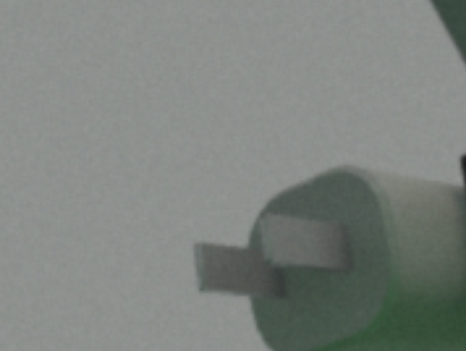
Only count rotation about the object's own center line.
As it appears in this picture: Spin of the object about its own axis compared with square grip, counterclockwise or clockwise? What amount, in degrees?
0.0°
